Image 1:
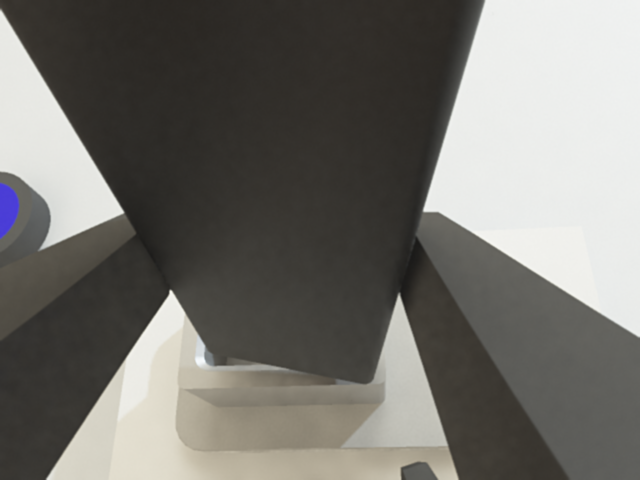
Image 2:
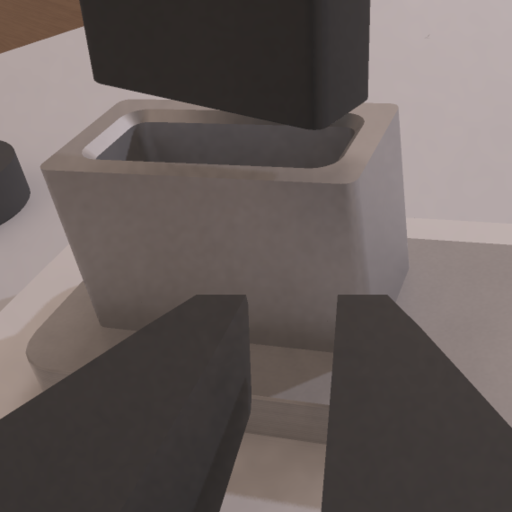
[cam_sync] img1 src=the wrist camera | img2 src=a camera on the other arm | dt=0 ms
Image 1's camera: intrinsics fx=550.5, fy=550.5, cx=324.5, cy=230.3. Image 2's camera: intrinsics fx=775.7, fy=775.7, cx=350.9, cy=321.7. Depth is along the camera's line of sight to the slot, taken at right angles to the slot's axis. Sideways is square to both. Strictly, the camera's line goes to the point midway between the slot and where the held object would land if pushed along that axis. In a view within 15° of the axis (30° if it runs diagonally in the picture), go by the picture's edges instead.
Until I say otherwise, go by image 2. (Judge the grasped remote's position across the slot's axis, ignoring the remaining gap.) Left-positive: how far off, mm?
-2.4 mm
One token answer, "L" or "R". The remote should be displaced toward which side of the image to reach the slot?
L
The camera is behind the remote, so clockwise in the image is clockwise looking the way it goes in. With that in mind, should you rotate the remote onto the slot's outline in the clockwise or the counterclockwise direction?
Rotate it in the counterclockwise direction.
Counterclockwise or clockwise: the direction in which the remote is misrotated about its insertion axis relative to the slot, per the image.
clockwise
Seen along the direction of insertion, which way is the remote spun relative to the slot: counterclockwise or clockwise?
It's spun clockwise.
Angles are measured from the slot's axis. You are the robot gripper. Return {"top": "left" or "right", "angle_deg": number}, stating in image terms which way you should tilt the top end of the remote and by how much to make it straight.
{"top": "left", "angle_deg": 6.7}
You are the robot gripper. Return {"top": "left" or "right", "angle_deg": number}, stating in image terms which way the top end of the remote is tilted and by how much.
{"top": "right", "angle_deg": 6.7}
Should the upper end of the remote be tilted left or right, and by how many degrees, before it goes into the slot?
Left, 6.7 degrees
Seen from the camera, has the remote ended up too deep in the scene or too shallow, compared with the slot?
Too shallow
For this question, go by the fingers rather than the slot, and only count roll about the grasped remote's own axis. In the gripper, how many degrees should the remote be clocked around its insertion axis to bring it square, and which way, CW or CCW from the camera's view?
11.4° CCW
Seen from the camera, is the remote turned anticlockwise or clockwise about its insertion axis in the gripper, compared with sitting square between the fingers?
Clockwise
